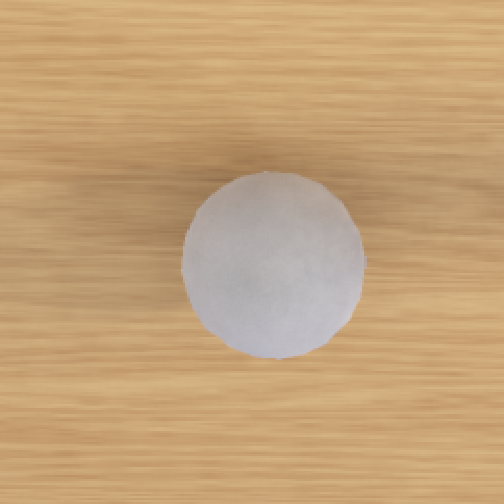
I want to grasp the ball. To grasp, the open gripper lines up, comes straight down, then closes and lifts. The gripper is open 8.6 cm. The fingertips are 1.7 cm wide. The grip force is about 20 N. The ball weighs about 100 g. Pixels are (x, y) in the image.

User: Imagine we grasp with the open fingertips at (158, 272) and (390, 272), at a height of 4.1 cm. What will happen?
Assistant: It's held firmly, and lifts cleanly.
